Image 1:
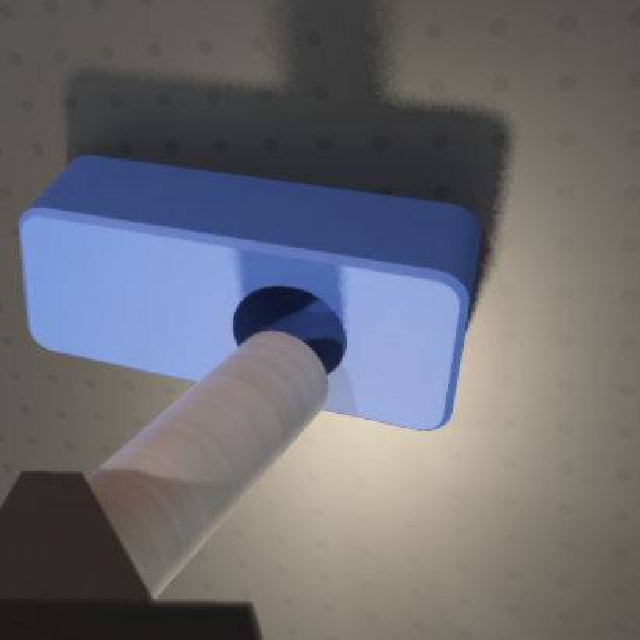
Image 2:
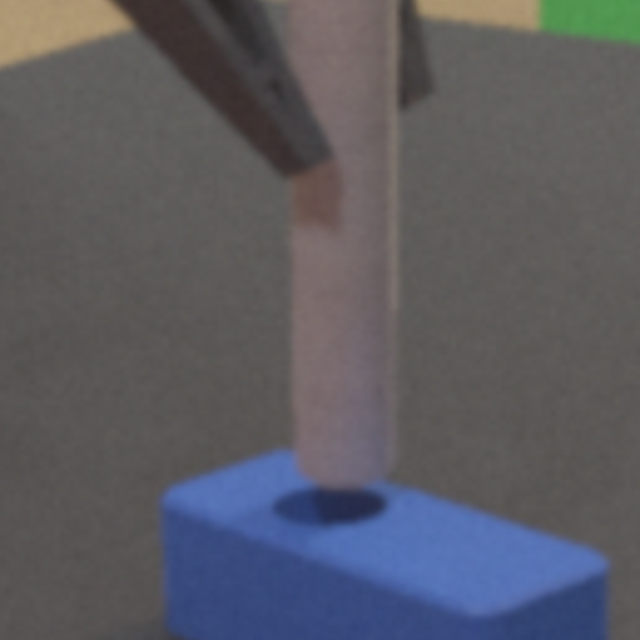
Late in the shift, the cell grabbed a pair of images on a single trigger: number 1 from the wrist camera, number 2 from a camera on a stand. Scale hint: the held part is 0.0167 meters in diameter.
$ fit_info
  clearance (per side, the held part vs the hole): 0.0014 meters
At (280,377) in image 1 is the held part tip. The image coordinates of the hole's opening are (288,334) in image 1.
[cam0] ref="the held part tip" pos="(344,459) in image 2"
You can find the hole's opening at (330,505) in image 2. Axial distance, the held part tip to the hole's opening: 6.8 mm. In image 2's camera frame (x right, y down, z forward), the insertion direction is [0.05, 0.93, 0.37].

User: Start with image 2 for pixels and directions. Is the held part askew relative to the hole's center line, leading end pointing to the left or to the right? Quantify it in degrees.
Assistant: 1 degree left
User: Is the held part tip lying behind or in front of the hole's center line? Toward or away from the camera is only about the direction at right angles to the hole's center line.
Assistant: behind
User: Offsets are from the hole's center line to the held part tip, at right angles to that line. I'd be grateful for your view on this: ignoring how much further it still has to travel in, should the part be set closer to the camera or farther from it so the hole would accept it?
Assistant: closer
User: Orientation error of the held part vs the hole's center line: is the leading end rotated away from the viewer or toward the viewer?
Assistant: away
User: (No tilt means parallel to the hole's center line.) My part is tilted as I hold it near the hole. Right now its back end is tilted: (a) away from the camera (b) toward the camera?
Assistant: b
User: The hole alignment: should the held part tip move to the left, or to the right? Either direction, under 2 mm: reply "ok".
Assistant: left
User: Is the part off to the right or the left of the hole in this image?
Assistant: The right
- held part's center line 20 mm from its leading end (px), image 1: (226,431)
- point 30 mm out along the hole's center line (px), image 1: (241,447)
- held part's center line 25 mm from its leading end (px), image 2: (344,330)
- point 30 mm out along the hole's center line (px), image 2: (325,332)
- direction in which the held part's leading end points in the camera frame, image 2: [0.05, 0.81, 0.59]
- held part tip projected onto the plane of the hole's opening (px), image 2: (345,498)
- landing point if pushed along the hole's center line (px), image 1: (289,354)
